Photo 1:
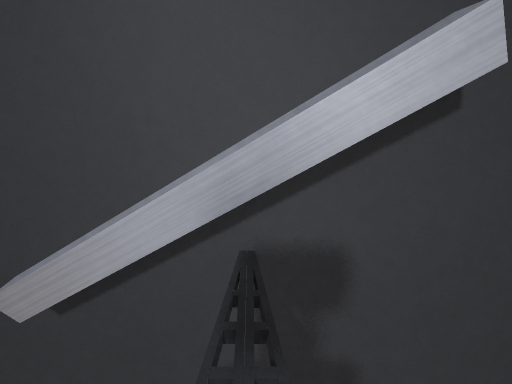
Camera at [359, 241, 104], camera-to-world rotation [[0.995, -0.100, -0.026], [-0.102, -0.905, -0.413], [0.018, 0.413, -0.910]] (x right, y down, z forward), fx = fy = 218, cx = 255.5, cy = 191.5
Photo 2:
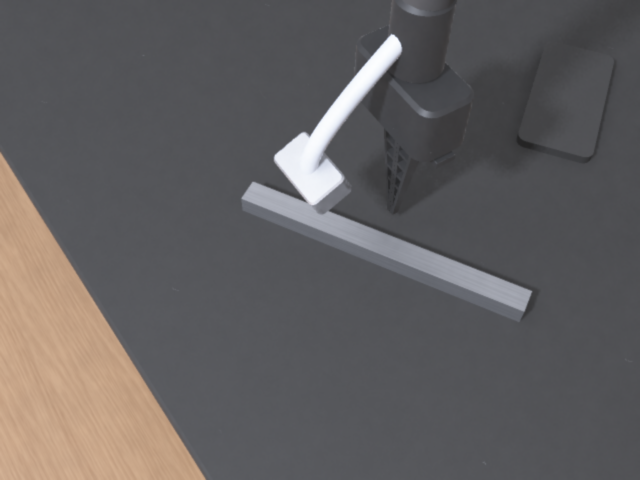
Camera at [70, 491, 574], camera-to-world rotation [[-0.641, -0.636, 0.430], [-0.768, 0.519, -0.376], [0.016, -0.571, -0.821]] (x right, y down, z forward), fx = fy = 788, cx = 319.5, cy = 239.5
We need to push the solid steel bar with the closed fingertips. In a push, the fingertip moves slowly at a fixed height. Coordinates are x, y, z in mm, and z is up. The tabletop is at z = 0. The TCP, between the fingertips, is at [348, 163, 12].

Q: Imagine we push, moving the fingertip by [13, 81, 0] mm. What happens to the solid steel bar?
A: It slides, and turns counterclockwise by about 15° (seen from above).
